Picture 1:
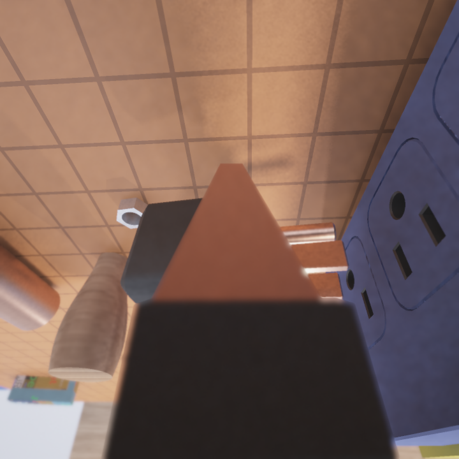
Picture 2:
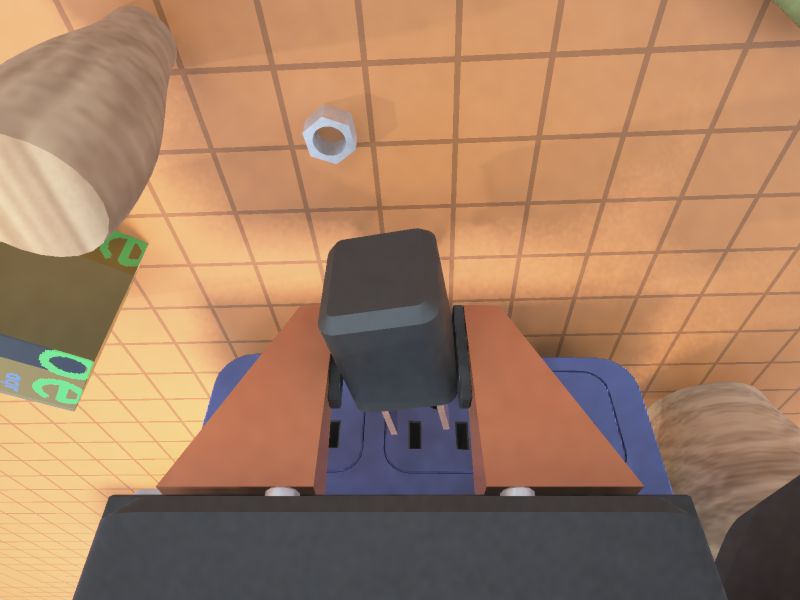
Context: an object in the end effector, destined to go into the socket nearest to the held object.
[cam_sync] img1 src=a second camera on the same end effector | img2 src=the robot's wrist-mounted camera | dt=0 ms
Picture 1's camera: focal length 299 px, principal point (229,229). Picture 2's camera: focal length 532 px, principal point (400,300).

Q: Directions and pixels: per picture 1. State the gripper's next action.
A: Tilt the object's back end 5° up in the image and 11° toward the camera, pivoting on its tip. Move the object 0.6 cm up in the image and 0.2 cm toward the camera. Then guide it straight in.
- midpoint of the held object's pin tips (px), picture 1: (339,252)
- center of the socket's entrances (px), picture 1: (406,225)
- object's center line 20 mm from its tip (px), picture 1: (251,258)
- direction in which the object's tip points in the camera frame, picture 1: [0.98, -0.09, -0.19]
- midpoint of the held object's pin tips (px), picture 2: (419,403)
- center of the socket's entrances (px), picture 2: (437,417)
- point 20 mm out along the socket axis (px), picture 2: (442,378)
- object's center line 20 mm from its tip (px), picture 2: (404,355)
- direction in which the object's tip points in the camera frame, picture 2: [0.20, 0.68, 0.71]
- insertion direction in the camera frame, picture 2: [0.00, 0.65, 0.76]
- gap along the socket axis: 1.4 cm
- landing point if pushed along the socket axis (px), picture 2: (418,429)
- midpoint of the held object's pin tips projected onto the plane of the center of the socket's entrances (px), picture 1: (401,252)

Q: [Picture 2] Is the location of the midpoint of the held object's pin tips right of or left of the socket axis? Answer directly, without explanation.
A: left

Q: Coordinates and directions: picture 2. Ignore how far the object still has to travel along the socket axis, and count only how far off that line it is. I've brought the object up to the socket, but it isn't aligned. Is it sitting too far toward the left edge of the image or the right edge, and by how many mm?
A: The left edge, 5 mm

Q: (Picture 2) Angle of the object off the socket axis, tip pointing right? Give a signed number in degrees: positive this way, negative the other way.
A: 12

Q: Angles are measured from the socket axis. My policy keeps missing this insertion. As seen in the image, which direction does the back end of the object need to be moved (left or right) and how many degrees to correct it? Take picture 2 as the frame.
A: Right, 12 degrees
